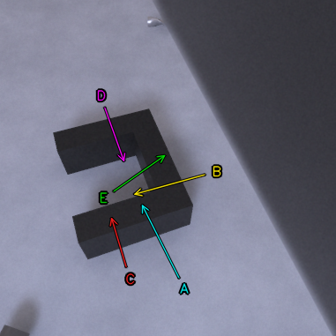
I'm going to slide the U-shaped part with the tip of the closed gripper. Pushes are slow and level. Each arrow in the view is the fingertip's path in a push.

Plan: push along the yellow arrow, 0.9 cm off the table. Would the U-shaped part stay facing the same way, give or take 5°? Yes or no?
No
